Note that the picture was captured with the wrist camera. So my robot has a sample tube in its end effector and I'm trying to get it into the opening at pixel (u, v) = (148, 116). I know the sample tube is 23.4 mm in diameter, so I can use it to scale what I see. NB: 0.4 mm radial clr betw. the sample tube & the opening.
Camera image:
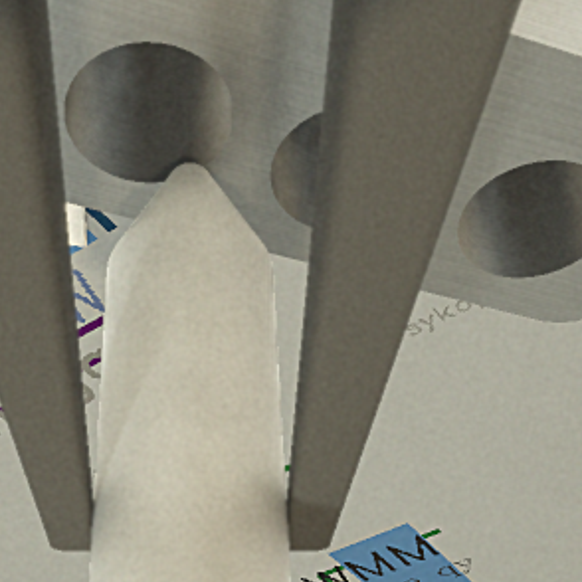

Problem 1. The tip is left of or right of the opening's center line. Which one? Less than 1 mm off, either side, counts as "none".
right

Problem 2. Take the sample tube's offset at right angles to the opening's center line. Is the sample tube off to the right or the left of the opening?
It's off to the right.

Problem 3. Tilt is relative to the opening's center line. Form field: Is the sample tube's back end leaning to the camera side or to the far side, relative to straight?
The back end leans 2° to the camera side.

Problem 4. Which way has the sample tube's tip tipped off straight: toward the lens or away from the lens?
Away from the lens, by 2°.

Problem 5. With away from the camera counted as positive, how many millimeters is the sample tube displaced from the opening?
11.1 mm

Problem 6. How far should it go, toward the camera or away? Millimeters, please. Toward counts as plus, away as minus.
+11.1 mm
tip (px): (190, 178)
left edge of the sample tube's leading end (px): (170, 178)
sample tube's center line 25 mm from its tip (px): (190, 296)
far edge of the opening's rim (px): (149, 182)

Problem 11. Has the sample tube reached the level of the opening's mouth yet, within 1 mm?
yes
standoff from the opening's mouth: 0.2 mm
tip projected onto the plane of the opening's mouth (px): (190, 177)
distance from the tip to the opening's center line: 12.6 mm
